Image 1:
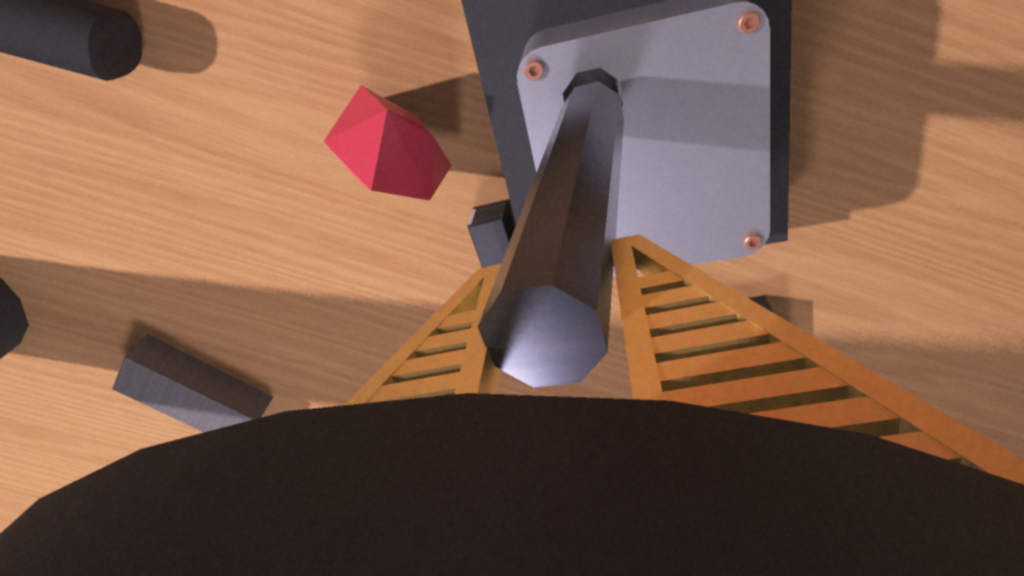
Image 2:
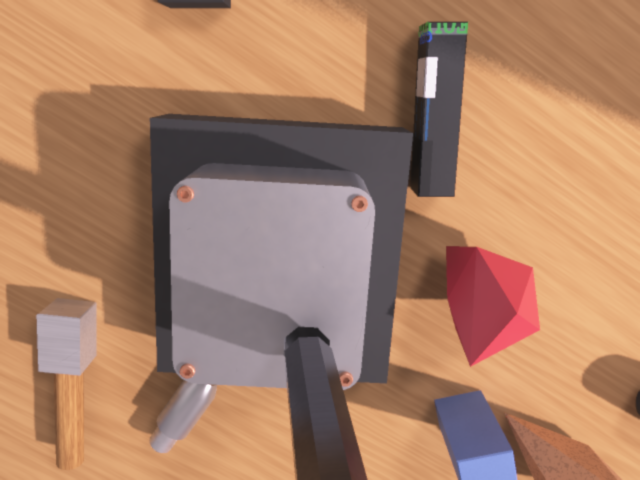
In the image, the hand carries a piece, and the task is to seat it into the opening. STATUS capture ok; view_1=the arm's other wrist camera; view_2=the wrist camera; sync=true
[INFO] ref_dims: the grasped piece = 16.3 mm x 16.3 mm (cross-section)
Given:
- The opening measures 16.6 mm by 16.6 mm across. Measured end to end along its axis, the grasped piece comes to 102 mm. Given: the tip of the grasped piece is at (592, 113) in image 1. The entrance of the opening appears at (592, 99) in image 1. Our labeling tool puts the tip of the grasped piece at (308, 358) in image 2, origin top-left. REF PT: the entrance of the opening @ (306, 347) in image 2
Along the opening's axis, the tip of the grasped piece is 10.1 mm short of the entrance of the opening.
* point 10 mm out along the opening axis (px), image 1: (594, 108)
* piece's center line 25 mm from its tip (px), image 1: (585, 144)
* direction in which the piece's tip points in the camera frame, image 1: [0.18, -0.54, 0.82]
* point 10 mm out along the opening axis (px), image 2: (306, 361)
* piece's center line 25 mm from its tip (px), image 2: (315, 399)
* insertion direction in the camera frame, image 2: [0.00, -0.28, 0.96]
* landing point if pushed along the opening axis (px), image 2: (308, 344)
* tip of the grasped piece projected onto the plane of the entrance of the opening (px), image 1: (590, 104)
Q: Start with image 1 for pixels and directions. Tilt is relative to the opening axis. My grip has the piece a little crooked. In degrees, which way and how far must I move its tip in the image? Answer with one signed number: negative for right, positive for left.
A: 6°
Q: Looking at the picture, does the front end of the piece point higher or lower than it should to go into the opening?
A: higher
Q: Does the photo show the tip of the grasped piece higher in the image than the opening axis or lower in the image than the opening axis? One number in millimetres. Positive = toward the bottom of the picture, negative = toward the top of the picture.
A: +1
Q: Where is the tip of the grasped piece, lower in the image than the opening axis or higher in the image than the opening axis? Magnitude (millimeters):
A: 1 mm lower
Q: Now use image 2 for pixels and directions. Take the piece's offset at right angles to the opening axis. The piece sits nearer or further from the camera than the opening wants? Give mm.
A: Nearer, 1 mm.
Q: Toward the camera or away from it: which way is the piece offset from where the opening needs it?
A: Toward
